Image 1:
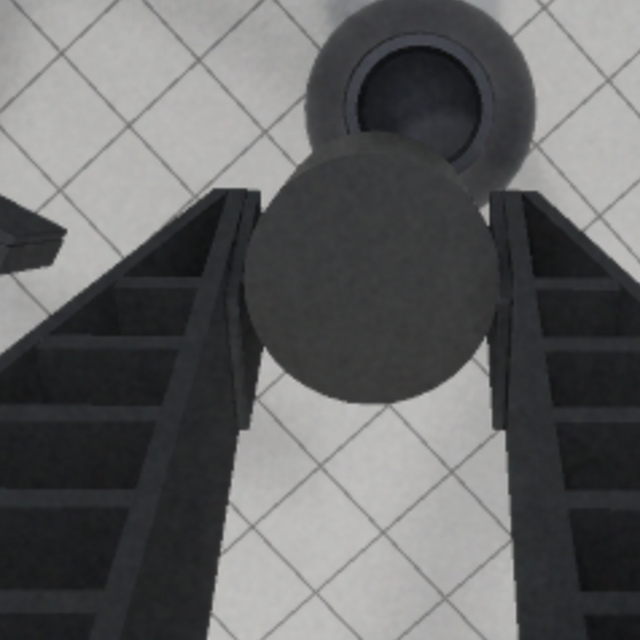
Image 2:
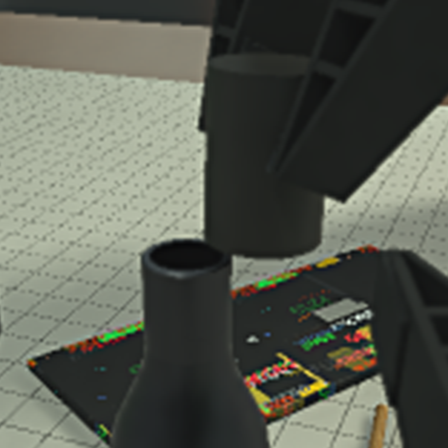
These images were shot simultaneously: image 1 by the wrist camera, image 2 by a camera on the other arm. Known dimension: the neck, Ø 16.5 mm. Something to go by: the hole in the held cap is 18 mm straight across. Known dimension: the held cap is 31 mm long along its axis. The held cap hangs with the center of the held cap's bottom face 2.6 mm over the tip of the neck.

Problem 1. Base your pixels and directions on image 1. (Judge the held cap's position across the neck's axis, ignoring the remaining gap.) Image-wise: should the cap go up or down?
Up
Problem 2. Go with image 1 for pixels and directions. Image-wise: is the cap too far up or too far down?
Too far down
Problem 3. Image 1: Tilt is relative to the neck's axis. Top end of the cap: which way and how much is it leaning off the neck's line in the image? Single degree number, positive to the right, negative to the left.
2°
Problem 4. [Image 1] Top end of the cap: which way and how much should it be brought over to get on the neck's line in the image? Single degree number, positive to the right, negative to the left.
-2°
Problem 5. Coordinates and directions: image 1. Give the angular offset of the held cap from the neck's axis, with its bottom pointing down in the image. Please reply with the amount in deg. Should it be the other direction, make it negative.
-3
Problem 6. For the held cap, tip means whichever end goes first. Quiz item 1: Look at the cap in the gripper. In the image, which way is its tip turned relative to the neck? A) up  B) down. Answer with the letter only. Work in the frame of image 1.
A
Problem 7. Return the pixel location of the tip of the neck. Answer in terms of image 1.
(419, 109)
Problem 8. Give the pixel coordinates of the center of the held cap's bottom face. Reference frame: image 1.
(375, 231)
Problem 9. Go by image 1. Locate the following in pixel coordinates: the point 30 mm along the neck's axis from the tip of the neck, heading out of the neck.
(418, 107)
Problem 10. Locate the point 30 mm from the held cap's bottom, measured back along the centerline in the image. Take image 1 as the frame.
(372, 279)
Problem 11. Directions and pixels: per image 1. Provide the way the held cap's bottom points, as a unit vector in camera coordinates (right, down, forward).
[-0.04, -0.17, 0.98]
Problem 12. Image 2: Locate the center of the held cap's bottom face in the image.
(262, 238)
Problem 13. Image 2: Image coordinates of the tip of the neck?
(186, 255)
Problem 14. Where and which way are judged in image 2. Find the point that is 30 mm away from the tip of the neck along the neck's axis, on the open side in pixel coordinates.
(182, 87)
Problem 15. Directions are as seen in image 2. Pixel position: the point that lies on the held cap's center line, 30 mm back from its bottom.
(271, 67)
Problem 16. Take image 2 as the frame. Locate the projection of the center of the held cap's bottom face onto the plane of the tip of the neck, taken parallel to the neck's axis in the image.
(261, 251)
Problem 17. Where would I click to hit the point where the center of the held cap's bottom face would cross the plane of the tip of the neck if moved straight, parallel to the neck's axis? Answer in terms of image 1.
(376, 229)
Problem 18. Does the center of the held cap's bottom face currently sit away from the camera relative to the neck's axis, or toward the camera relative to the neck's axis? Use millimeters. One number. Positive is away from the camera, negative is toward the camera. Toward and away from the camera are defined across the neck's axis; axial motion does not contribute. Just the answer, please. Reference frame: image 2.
2
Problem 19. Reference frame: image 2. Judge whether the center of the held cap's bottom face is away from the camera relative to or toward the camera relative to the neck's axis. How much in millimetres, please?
Away, 2 mm
